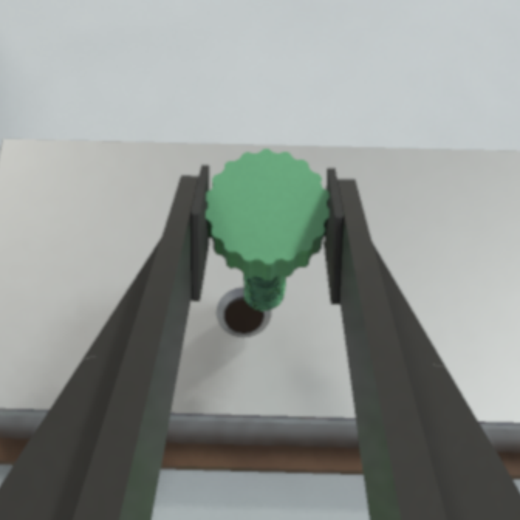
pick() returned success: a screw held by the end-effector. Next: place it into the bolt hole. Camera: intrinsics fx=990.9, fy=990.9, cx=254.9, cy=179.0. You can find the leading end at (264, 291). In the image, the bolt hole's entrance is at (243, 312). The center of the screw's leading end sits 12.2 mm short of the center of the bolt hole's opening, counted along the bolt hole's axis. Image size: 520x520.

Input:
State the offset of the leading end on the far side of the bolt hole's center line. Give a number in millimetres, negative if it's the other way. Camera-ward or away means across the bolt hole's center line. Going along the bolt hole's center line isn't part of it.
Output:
-1.6
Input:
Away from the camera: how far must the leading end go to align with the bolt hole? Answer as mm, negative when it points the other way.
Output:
1.6
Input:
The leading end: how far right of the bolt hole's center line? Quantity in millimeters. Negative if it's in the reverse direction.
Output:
4.0
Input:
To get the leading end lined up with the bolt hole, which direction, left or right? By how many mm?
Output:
Left, 4.0 mm
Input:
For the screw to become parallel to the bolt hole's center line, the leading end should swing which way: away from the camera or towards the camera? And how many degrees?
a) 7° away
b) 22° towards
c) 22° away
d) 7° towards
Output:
d
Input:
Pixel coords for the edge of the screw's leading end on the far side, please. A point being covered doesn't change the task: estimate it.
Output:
(264, 272)
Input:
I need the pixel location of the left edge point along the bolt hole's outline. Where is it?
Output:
(223, 312)
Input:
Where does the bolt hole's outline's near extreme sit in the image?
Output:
(243, 331)
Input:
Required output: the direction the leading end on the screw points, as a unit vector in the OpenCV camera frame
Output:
[0.00, 0.43, 0.90]
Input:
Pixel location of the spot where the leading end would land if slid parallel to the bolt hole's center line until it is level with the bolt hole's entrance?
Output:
(263, 319)
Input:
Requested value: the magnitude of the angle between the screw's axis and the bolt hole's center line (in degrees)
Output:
7°
